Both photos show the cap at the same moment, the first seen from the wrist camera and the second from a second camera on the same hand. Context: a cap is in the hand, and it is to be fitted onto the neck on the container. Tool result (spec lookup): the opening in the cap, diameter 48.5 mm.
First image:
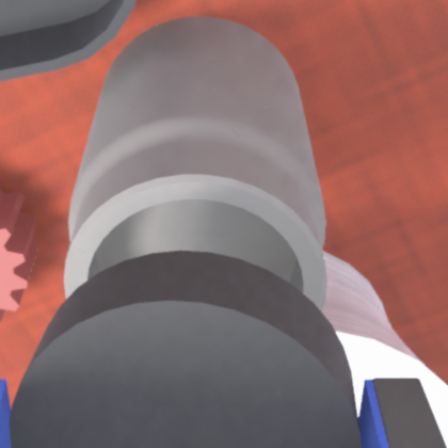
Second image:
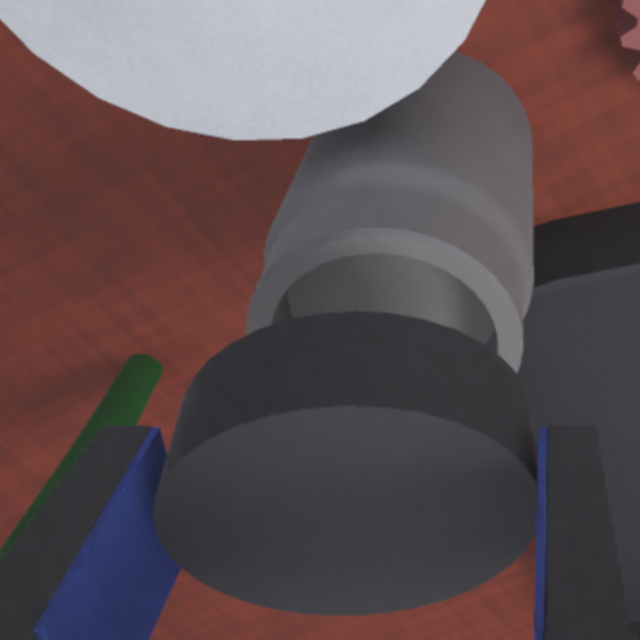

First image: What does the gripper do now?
Swing the cap's tail end 4° to the right and 8° further from the camera, pivoting on its leading end. Move the cap 3.3 mm nearer to the camera. Then slide it straight on.
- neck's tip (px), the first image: (194, 291)
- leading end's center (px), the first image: (192, 393)
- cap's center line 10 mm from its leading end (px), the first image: (185, 433)
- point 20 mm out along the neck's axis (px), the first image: (192, 367)
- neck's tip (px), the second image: (385, 346)
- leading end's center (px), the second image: (362, 428)
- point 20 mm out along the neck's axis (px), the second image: (367, 432)
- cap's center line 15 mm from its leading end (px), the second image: (354, 521)
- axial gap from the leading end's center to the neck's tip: 22.4 mm
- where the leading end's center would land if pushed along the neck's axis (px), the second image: (383, 331)
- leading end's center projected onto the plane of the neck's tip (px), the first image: (194, 306)

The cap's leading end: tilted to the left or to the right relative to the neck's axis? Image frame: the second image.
left

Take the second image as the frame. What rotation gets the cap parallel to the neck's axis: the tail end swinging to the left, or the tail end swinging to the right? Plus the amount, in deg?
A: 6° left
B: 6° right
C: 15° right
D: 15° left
A
